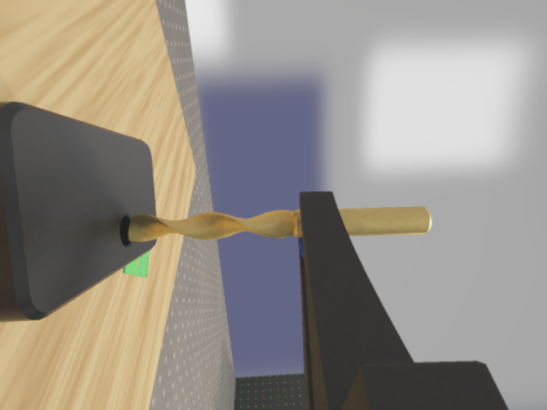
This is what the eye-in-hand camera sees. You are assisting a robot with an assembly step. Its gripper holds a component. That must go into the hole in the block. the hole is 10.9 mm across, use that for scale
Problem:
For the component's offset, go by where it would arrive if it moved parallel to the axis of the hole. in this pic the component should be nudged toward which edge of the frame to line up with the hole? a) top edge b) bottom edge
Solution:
b

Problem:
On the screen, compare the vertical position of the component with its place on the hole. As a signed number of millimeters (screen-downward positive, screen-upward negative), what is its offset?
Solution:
-1.1 mm

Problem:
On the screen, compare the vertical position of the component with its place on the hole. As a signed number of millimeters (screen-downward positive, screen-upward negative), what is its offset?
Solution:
-1.1 mm

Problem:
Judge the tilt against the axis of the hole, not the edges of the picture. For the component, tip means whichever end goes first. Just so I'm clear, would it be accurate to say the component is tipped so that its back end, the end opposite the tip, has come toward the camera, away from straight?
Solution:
Yes

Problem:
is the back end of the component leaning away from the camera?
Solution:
no
